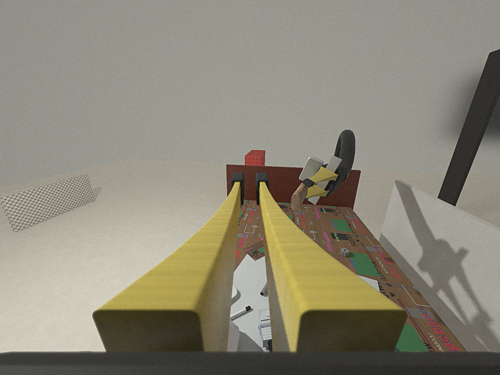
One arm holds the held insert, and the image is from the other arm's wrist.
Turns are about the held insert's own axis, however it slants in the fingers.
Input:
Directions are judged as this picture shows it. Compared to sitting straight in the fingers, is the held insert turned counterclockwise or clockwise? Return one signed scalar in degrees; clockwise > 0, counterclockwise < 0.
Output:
-20
